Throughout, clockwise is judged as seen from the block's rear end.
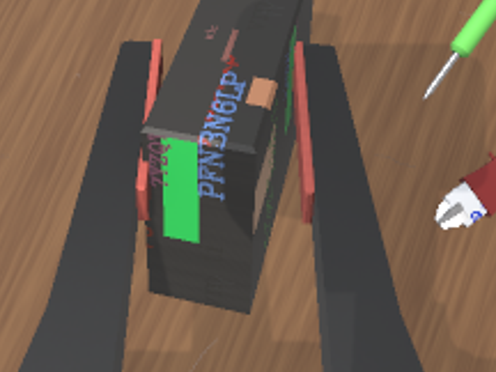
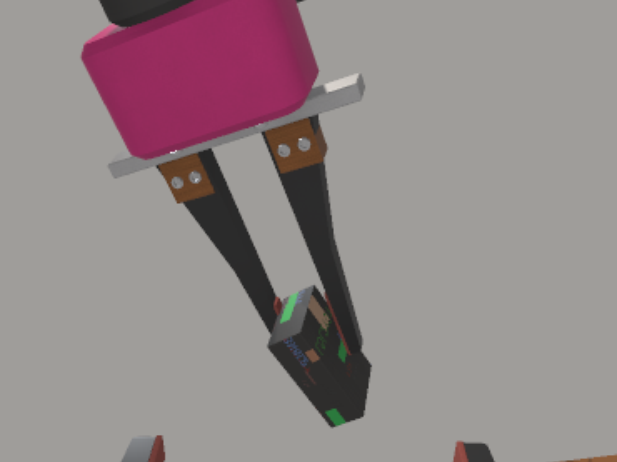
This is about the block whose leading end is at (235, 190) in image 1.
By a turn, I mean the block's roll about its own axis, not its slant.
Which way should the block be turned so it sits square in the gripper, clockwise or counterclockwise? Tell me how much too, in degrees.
13° counterclockwise

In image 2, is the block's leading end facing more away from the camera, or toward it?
Toward
